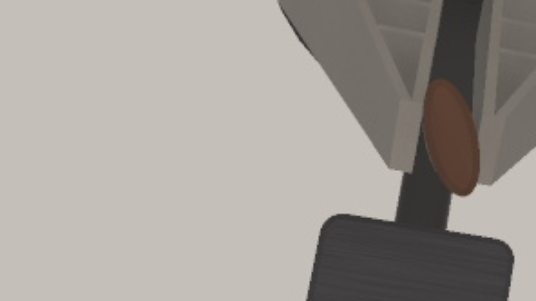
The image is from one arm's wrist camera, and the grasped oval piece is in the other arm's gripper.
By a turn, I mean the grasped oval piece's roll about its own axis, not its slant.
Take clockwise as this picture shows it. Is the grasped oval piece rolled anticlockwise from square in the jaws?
Yes

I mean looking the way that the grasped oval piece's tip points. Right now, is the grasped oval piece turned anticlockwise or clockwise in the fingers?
Clockwise
